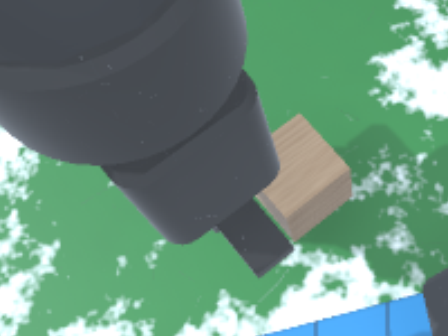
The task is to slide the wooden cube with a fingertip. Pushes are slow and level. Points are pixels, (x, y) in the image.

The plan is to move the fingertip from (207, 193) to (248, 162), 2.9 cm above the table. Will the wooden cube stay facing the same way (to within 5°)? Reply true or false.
false
